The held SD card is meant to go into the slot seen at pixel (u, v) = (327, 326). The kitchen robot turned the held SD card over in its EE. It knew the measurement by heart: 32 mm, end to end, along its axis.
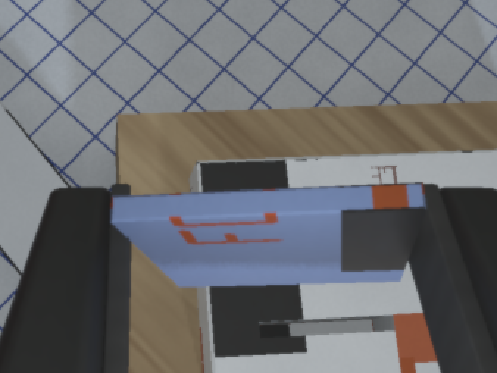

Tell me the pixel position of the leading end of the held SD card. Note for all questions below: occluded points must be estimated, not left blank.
(286, 275)
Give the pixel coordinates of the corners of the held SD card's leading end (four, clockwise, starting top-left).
(179, 268), (397, 262), (400, 282), (179, 287)
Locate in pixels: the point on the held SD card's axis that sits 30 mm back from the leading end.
(264, 208)
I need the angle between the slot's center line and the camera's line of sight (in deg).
15°
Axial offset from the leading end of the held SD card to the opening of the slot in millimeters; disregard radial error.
Hard to tell from nearly end-on: probably 50 to 67 mm. A look from the side would help.
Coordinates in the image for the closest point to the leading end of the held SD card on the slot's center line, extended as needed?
(469, 295)
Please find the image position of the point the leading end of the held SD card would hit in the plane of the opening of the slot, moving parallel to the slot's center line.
(215, 313)
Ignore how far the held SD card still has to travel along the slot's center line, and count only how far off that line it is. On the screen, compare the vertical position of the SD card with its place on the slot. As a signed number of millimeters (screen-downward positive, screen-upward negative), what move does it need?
+2.1 mm
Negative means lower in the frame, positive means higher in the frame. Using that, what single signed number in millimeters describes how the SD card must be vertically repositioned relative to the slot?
-2.1 mm
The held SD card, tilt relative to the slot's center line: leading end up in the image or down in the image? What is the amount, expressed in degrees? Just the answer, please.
Down, 4°
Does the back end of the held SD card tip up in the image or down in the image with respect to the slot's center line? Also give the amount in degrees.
Up, 4°
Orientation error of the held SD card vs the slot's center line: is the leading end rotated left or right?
Right
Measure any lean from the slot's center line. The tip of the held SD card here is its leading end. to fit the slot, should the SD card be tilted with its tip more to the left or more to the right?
left
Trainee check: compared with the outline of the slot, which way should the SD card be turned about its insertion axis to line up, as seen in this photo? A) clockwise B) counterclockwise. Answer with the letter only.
B
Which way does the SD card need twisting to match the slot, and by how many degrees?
Counterclockwise, 3°
